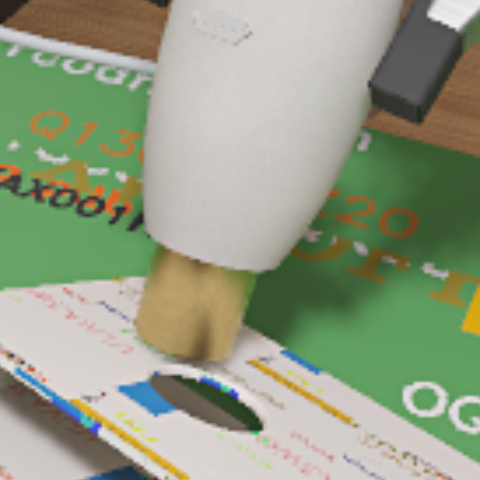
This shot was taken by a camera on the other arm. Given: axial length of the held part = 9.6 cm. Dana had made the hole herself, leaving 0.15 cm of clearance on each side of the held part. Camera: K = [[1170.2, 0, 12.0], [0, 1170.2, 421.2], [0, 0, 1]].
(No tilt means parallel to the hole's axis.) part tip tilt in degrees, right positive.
5

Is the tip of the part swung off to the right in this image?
Yes.

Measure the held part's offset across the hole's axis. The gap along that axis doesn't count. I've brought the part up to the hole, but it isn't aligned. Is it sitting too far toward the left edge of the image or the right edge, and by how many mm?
The left edge, 9.6 mm

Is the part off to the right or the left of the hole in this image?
The left

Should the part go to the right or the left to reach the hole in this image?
The right

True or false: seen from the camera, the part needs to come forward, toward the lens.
True
